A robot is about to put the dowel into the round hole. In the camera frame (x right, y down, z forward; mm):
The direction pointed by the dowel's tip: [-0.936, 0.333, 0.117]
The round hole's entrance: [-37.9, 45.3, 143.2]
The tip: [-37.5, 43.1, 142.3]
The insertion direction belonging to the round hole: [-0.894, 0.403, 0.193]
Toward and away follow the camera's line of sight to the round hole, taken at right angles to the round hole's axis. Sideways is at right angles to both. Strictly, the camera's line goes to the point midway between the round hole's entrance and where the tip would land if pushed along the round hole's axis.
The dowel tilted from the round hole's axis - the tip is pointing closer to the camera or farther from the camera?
closer
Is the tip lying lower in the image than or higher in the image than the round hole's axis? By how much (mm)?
1.7 mm higher
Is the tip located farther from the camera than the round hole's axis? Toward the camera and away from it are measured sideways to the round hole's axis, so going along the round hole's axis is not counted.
no
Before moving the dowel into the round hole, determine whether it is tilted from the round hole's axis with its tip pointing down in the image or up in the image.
up
